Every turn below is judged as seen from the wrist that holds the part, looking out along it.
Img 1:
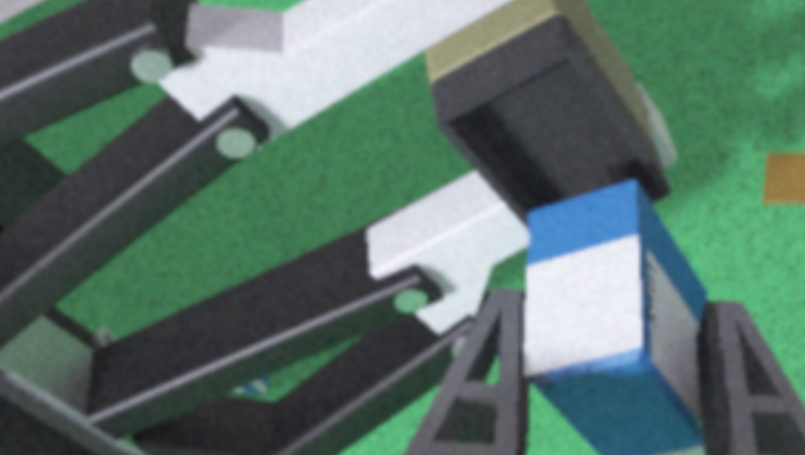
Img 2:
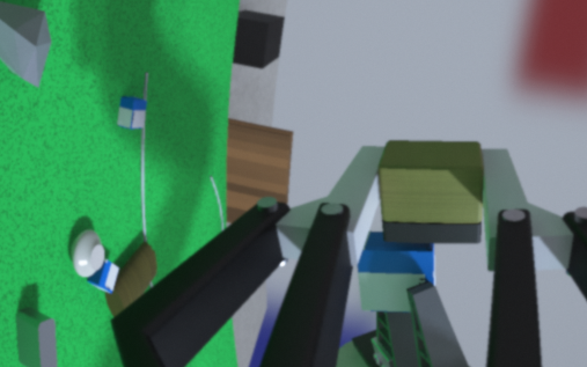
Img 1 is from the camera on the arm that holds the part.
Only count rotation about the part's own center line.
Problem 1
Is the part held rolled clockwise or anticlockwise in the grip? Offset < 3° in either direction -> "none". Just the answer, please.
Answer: anticlockwise

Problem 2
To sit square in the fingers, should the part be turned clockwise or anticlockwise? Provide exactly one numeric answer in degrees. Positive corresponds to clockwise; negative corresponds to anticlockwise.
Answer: 30
